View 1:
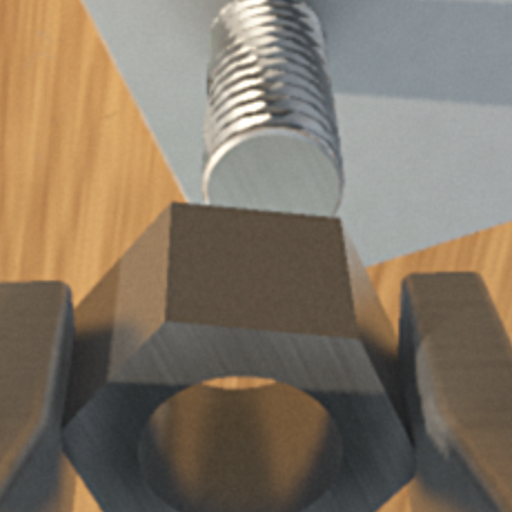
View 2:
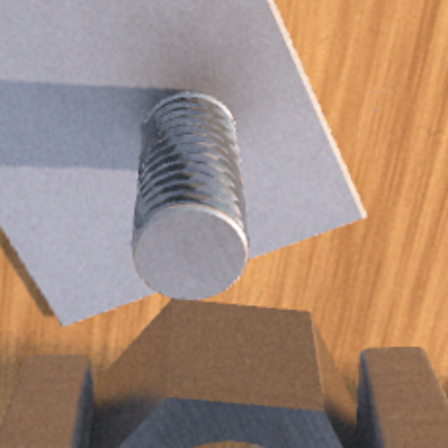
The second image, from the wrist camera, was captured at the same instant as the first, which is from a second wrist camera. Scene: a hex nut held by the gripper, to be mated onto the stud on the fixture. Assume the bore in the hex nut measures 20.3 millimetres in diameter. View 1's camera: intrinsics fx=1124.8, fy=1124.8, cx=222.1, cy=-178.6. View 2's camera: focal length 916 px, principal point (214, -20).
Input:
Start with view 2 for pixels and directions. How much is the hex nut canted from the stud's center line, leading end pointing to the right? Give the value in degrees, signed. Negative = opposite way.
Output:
1
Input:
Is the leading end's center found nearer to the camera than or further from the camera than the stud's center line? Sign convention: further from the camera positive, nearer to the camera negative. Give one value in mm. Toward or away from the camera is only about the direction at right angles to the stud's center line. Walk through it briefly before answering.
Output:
View 2: leading end at (225, 395), stud at (190, 256)
View 1: leading end at (237, 321), stud at (273, 190)
Let g be the gap along the axis, d the offset away from view 2's camera, and s the offset to the right in view 2
s ≈ 4.7 mm
In view 2 it looks 18.6 mm out along the axis: 0.62 g + 0.78 d - 0.02 s = 18.6
In view 1 it looks 14.0 mm out along the axis: 0.62 g - 0.78 d - 0.02 s = 14.0
Solving: g = 26.4 mm, d = 2.9 mm
Answer: 2.9
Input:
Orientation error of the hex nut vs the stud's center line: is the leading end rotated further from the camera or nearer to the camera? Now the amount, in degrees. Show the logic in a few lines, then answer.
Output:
If it were straight, the hex nut would be seen about 46° from end-on
It's seen about 45° from end-on
Its tail end leans 46 - 45 = 1° nearer to the camera, so its leading end points further from the camera
Answer: 1° further
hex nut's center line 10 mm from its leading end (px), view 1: (239, 395)
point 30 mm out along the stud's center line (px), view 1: (280, 367)
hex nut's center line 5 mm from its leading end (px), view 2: (226, 424)
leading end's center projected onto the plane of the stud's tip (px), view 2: (219, 269)
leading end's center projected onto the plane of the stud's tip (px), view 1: (238, 172)
